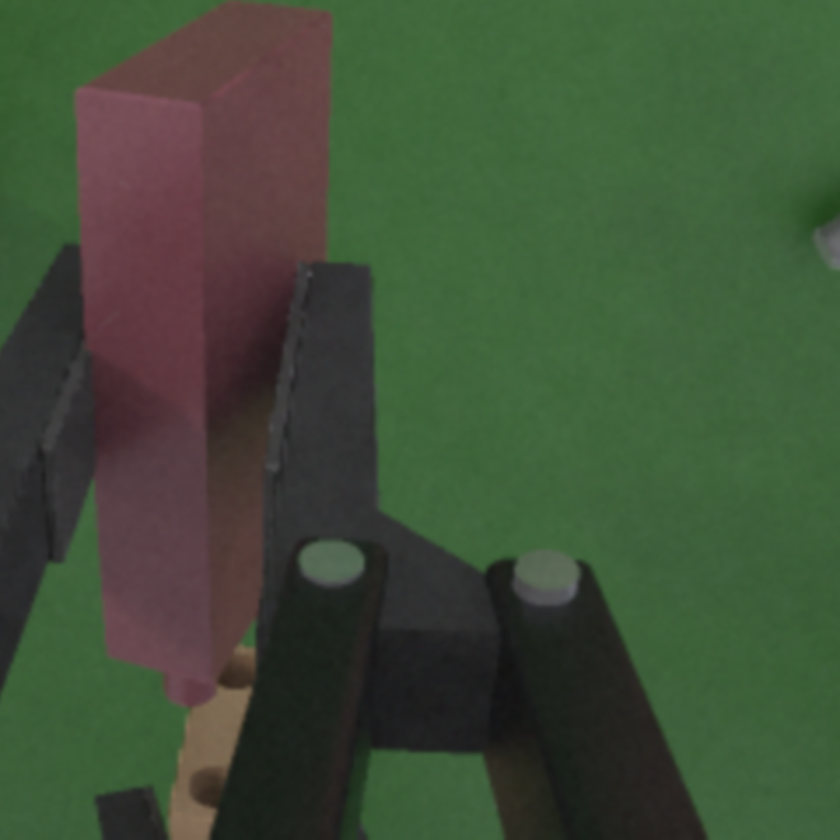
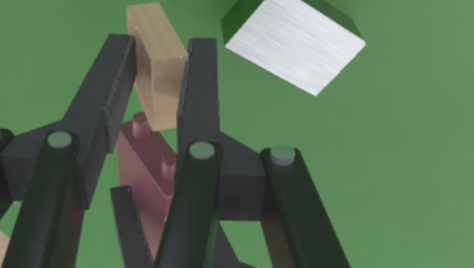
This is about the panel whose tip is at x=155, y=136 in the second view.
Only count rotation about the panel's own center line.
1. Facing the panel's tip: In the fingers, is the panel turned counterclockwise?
Yes
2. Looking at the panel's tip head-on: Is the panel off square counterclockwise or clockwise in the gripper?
Counterclockwise
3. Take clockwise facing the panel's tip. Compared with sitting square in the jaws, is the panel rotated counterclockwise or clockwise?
Counterclockwise
